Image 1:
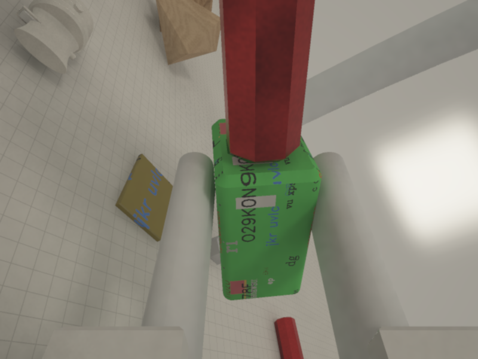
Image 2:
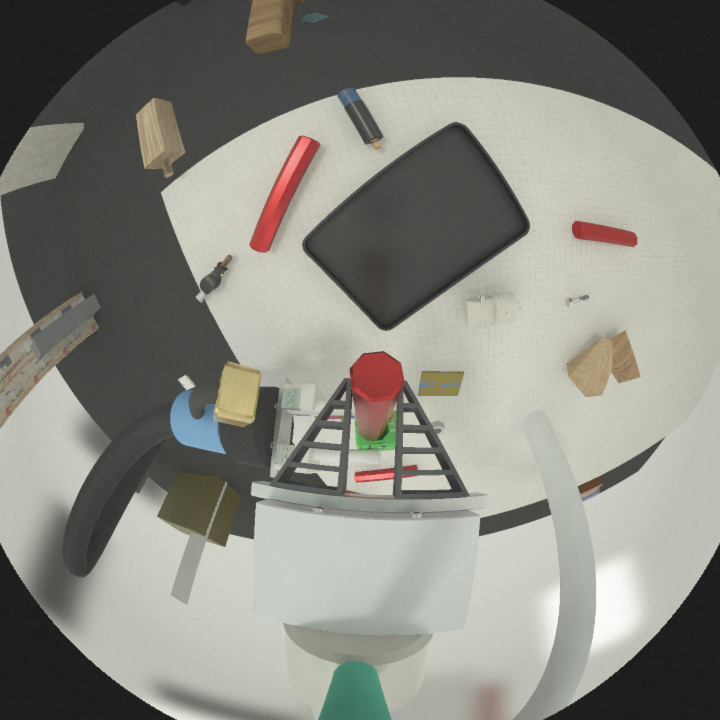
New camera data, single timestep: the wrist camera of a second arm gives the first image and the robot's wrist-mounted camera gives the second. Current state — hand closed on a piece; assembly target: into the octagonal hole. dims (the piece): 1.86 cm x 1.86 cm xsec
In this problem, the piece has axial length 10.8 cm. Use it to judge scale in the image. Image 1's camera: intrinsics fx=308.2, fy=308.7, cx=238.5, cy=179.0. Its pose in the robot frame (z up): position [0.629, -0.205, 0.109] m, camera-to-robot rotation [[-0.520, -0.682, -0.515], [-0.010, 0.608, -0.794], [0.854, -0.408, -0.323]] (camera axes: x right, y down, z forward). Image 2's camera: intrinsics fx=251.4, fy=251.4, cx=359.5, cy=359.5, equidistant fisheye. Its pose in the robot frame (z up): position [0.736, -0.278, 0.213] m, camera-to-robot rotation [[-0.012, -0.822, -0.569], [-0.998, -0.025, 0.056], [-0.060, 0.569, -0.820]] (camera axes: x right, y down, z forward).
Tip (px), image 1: (262, 145)
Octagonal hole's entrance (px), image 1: (259, 144)
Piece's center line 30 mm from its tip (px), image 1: (264, 24)
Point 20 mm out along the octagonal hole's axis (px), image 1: (261, 74)
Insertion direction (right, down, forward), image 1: [0.01, 0.79, 0.61]
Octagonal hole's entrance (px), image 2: (376, 428)
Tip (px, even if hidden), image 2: (370, 428)
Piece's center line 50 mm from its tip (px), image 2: (372, 413)
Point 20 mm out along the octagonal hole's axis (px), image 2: (376, 423)
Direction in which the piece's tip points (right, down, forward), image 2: [0.02, 0.43, 0.90]
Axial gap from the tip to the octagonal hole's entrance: 2.0 mm
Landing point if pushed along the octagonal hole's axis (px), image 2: (370, 428)
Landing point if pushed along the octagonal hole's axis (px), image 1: (261, 151)
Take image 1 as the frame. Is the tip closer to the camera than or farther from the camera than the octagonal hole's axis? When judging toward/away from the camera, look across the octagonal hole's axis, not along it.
Closer
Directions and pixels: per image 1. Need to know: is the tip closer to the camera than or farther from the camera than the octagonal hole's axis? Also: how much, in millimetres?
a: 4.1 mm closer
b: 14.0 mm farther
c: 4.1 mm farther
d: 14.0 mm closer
a
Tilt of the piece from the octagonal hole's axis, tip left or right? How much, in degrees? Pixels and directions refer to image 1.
Right, 1°
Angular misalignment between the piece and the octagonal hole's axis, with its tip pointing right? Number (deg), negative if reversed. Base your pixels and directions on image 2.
-1
